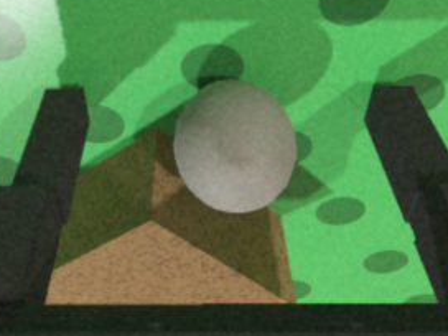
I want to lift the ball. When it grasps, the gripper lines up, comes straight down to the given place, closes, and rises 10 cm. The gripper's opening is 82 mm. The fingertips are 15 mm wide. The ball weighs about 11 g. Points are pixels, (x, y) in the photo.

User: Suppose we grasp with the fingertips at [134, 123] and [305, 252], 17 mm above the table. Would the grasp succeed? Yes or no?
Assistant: No
